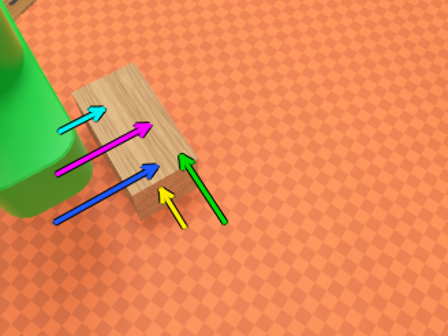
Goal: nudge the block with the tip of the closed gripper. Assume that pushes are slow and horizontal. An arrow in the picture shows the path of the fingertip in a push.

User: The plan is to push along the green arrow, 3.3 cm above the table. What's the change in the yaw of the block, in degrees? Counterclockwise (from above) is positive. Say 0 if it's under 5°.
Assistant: 10
